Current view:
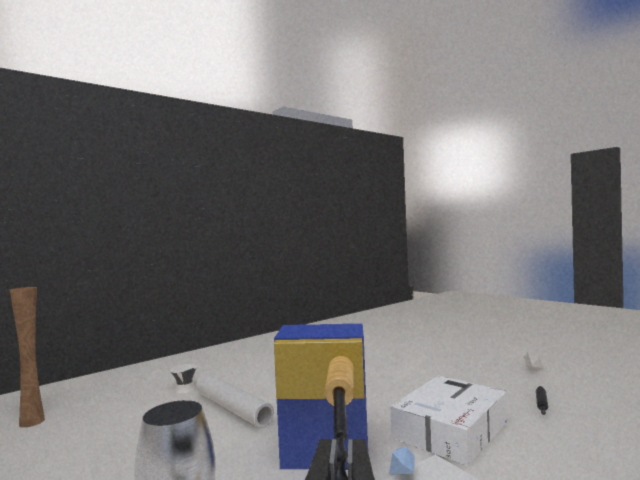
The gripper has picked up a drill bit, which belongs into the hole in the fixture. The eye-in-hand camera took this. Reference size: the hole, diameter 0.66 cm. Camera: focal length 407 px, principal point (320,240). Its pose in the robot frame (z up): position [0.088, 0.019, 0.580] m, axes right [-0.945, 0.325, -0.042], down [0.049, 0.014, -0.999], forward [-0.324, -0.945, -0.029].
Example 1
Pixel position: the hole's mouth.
(339,392)
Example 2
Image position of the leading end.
(339,394)
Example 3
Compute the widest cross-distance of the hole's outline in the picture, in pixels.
12
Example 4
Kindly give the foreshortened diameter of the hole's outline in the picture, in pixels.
12
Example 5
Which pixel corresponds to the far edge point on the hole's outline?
(338,398)
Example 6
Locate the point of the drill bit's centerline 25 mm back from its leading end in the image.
(340,423)
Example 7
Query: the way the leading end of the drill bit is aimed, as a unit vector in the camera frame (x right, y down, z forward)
[0.02, -0.17, 0.99]
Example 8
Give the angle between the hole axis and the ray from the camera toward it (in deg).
22.5
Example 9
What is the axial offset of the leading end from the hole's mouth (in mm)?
2.2
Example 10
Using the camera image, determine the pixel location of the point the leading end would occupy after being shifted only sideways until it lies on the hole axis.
(338,394)
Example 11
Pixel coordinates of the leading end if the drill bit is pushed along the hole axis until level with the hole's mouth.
(339,392)
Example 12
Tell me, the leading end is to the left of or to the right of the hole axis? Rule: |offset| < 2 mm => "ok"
ok
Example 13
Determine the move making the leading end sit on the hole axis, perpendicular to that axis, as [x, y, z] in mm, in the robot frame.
[0.0, 0.0, 0.1]
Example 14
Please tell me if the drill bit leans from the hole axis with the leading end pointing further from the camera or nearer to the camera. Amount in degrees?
7.6° nearer
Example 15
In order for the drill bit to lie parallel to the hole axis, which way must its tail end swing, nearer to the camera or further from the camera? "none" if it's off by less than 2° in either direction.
nearer
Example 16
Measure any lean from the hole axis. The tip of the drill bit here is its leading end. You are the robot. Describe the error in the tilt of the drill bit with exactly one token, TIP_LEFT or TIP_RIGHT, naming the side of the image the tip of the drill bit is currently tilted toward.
TIP_LEFT
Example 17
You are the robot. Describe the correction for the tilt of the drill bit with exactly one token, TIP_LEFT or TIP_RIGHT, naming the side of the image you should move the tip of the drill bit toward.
TIP_RIGHT
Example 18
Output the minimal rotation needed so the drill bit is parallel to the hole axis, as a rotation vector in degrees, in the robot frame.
[7, -3, -3]
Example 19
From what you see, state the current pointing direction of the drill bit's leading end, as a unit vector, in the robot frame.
[-0.35, -0.93, 0.14]
